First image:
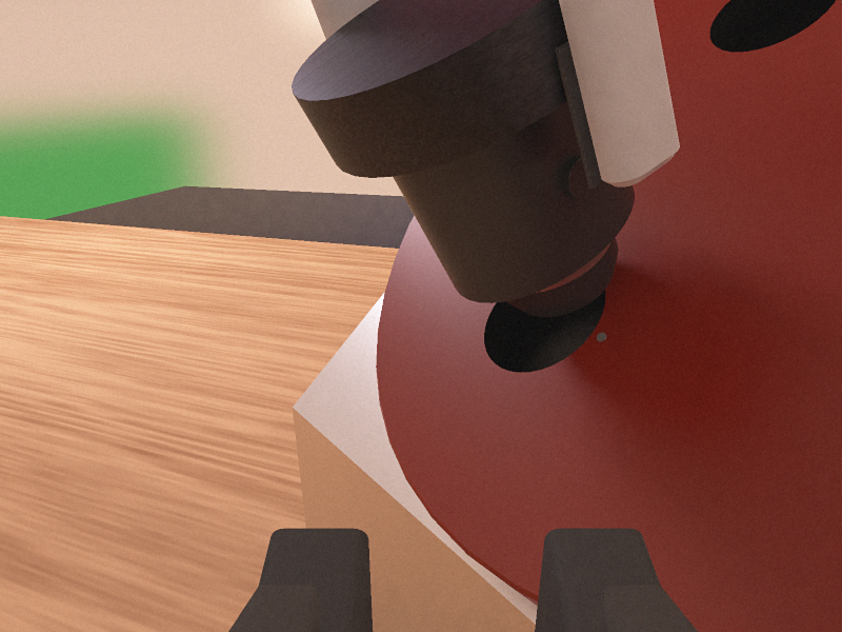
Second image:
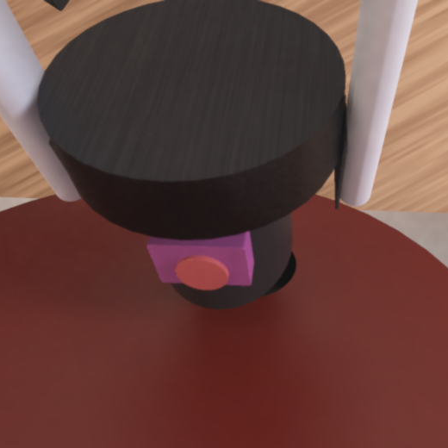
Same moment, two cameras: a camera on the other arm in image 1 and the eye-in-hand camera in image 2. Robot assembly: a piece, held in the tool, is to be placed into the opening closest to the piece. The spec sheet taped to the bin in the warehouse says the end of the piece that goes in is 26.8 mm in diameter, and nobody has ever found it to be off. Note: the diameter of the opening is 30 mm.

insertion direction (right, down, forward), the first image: [0.58, 0.58, 0.58]
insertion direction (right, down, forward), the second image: [0.00, 0.70, 0.72]
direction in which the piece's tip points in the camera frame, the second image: [0.01, 0.54, 0.84]
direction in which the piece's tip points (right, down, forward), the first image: [0.44, 0.72, 0.54]
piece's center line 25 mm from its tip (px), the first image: [521, 187]
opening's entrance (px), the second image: [247, 264]
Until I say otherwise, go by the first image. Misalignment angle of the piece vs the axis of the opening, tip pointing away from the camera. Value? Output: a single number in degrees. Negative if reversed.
-4
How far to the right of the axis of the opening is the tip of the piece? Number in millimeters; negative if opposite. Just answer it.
8.1
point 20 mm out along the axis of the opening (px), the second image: [242, 210]
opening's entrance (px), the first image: [542, 314]
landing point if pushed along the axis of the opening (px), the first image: [570, 291]
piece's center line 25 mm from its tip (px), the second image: [222, 213]
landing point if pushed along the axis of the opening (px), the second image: [235, 280]
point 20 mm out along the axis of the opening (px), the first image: [495, 258]
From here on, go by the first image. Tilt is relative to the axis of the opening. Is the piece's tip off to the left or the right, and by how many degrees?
The left, 11°
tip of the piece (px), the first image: [563, 281]
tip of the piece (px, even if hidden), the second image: [234, 272]
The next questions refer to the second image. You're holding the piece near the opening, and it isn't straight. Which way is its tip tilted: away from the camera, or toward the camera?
away
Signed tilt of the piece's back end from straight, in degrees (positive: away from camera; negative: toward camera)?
-11°
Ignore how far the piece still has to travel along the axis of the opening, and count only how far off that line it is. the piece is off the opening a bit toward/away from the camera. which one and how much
toward, 6.9 mm
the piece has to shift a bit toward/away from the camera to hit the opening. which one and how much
away, 6.9 mm
